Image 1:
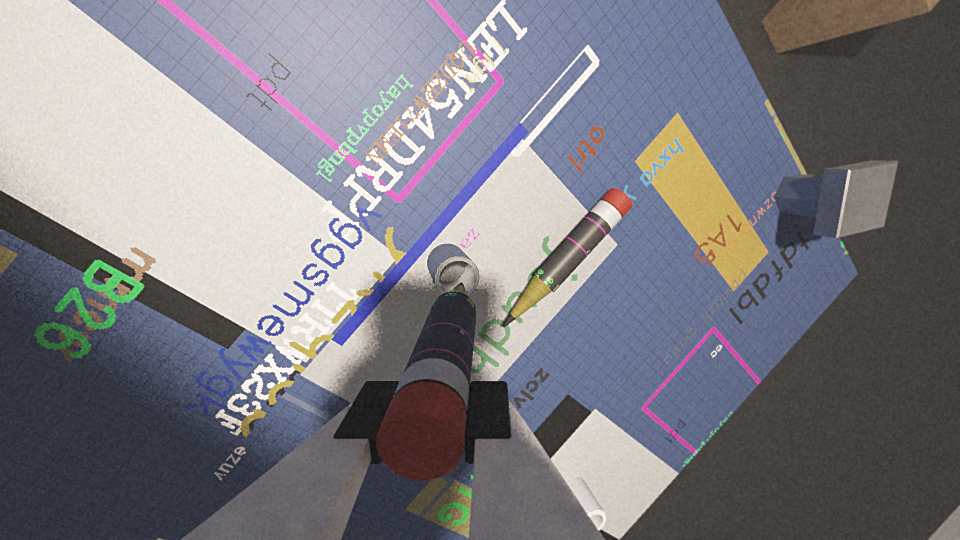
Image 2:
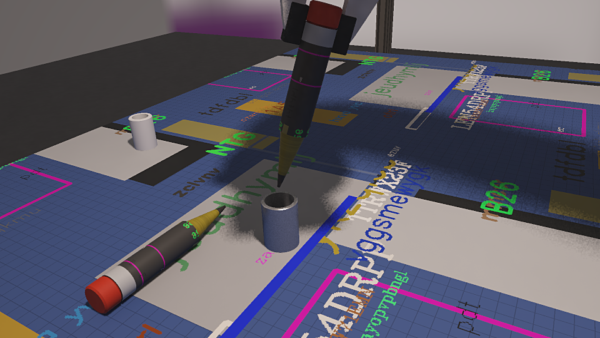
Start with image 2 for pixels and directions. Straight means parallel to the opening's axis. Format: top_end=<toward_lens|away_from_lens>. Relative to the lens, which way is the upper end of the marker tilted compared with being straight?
top_end=away_from_lens

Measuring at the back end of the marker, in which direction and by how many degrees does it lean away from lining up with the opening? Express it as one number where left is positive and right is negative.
-16°
